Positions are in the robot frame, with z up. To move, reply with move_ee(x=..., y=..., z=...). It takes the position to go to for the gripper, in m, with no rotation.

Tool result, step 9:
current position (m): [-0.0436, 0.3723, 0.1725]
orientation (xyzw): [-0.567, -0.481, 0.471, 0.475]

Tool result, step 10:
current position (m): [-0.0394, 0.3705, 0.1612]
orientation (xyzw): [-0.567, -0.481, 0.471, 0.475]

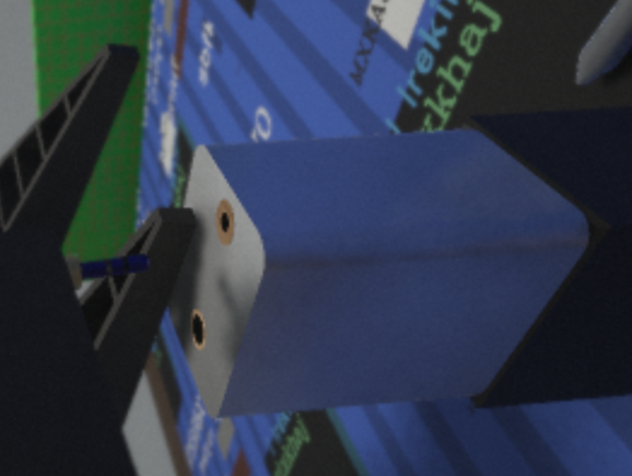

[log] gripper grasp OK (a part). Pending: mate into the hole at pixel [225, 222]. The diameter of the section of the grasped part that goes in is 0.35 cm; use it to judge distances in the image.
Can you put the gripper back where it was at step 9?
move_ee(x=-0.0436, y=0.3723, z=0.1725)

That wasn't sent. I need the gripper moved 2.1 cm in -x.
move_ee(x=-0.0604, y=0.3705, z=0.1612)

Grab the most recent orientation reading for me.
[-0.567, -0.481, 0.471, 0.475]
